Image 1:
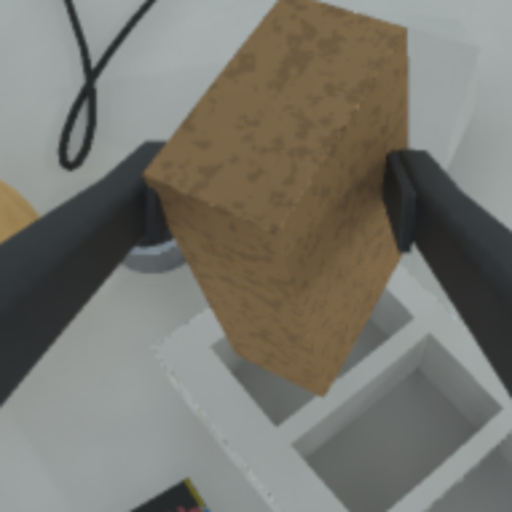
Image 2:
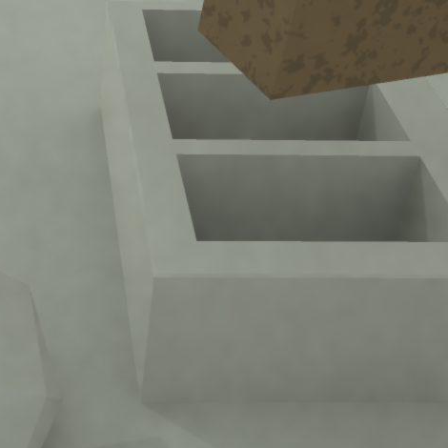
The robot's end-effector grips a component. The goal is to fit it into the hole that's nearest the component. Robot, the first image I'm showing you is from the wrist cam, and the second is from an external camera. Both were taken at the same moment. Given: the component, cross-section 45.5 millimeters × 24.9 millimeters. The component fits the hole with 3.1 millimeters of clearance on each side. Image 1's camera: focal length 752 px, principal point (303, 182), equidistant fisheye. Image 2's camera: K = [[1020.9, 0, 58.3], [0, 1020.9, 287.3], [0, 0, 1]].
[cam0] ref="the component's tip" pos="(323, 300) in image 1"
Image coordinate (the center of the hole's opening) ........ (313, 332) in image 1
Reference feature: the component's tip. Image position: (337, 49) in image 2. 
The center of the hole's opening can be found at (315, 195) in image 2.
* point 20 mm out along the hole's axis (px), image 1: (312, 304)
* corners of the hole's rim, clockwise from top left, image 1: (209, 346), (346, 246), (415, 317), (276, 427)
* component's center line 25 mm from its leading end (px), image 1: (313, 253)
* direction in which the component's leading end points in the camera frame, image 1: [0.11, 0.55, 0.83]
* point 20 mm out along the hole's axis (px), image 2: (335, 104)
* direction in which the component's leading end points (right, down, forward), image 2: [-0.10, 0.75, 0.66]
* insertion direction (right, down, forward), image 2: [-0.03, 0.79, 0.62]
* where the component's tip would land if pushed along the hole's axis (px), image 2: (309, 184)
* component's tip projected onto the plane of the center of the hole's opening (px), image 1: (323, 342)

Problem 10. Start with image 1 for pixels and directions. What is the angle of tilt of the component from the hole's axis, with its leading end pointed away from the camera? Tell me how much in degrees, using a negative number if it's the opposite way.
0

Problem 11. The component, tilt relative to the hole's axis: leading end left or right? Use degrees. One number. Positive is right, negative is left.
5

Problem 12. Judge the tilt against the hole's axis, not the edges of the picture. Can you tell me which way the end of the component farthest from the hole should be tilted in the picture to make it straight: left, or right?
Right

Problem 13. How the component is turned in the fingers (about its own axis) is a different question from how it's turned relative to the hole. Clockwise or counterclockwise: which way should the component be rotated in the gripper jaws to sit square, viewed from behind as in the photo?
Counterclockwise

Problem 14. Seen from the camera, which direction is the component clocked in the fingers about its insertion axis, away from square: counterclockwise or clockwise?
clockwise

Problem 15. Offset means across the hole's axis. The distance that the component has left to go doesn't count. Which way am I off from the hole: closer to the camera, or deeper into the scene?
Closer to the camera.

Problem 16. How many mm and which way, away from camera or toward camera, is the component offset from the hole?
3.1 mm toward the camera.

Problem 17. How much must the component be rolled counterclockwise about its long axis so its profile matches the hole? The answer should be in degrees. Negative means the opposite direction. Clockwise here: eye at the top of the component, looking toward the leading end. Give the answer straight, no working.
-22

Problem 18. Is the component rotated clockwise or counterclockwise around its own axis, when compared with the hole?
counterclockwise
